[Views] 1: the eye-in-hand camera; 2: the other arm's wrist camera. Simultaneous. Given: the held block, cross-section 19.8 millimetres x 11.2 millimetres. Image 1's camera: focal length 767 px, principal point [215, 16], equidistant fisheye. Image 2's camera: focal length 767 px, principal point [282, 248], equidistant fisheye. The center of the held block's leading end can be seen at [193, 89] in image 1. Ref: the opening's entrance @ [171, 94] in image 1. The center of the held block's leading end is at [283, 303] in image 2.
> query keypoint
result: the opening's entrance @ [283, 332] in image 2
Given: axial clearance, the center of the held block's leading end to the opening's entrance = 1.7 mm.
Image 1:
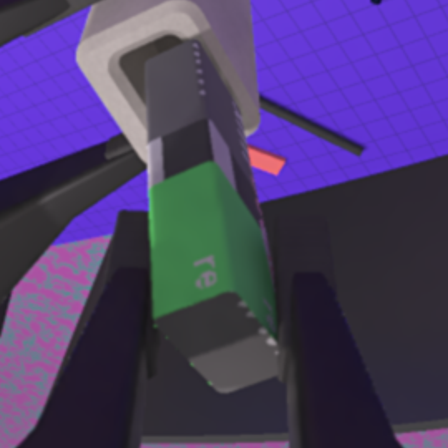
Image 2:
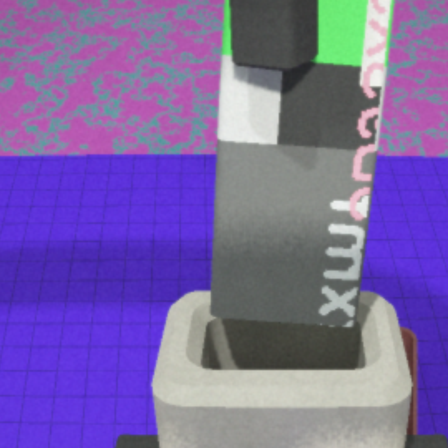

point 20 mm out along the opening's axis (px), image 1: [165, 157]
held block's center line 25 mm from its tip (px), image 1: [204, 175]
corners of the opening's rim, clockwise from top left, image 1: [112, 62], [175, 34], [228, 123], [168, 148]
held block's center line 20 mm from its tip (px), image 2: [294, 166]
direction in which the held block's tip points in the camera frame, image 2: [-0.07, 0.91, 0.40]
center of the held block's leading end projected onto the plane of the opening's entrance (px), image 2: [283, 313]
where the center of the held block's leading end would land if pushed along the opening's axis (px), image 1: [194, 84]
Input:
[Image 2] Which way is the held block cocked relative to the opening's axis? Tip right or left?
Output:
left
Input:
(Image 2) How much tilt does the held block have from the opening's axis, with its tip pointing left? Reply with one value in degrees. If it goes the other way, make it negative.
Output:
4
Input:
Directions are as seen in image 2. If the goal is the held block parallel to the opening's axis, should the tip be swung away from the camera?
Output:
yes
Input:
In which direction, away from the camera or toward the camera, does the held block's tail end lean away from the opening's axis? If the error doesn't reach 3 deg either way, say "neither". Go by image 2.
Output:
away
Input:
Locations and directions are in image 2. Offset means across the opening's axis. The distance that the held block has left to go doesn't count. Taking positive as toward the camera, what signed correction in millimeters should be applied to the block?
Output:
+4.8 mm
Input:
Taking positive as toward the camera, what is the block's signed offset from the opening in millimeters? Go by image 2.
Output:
-4.8 mm
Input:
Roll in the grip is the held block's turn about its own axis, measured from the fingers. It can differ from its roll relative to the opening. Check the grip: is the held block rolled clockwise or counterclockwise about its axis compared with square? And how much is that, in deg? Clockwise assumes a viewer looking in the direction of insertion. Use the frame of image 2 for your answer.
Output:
counterclockwise, 27 deg
